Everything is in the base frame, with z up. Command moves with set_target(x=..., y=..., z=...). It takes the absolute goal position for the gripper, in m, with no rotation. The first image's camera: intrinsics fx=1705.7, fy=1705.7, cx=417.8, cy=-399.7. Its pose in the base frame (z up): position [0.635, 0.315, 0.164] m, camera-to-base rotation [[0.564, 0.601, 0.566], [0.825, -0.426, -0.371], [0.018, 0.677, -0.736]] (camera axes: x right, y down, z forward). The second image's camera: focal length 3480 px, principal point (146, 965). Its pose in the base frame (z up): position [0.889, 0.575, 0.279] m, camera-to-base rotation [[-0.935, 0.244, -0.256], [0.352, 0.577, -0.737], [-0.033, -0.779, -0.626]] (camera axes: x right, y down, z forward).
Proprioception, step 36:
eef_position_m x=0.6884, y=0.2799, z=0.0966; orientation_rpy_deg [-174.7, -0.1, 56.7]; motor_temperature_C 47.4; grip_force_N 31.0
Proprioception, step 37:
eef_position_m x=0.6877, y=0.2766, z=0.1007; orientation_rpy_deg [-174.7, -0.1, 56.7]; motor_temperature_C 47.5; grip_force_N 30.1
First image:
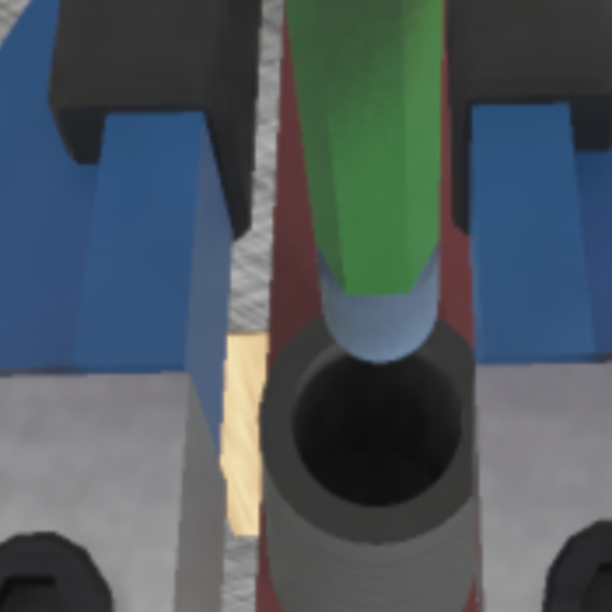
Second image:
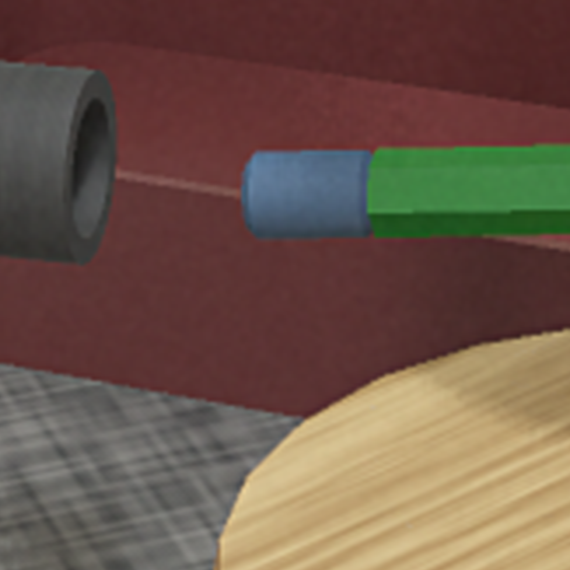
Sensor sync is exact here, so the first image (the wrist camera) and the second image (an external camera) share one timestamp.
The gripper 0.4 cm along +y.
set_target(x=0.6877, y=0.2806, z=0.1007)

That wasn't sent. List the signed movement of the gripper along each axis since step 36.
x=-0.0007, y=-0.0033, z=0.0041

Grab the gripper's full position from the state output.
x=0.6877, y=0.2766, z=0.1007
